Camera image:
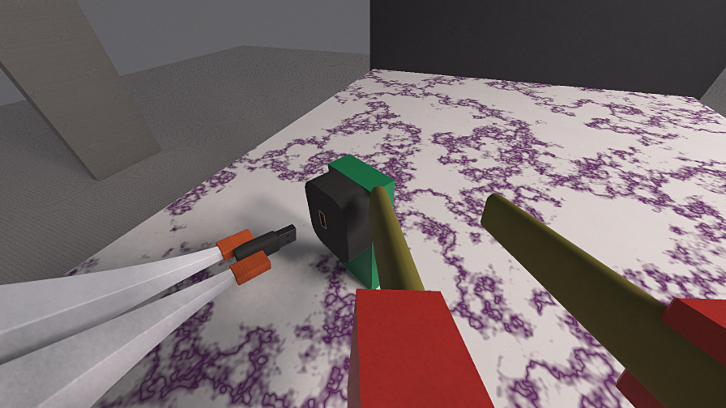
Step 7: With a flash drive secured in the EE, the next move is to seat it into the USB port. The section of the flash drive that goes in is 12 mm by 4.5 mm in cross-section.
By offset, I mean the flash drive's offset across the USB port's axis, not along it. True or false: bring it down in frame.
True

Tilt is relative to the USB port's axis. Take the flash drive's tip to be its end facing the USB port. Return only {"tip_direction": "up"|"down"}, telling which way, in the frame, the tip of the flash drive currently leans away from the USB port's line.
{"tip_direction": "down"}
